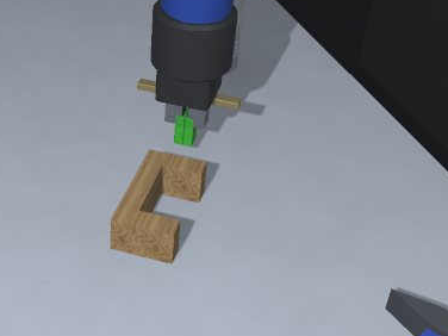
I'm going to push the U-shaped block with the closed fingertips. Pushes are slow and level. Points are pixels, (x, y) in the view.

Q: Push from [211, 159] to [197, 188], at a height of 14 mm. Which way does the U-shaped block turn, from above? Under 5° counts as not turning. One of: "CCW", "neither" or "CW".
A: CW
